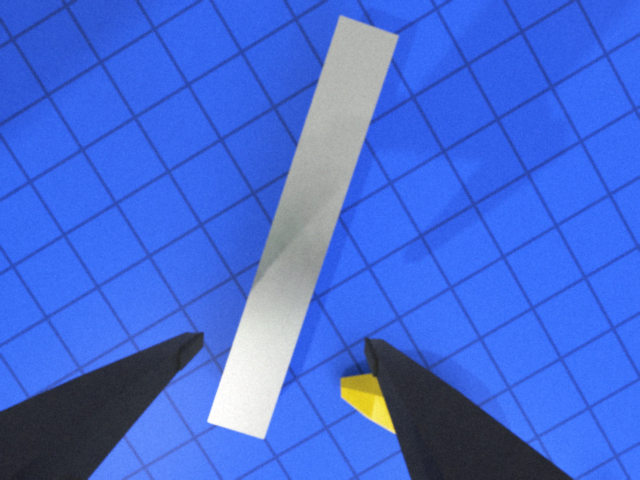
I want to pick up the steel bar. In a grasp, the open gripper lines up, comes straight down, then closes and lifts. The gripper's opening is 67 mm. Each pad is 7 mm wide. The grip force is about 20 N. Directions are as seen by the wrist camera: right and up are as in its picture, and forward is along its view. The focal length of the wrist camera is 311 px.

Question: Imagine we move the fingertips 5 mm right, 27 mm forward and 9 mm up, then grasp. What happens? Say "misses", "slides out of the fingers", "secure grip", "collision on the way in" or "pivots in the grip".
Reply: pivots in the grip
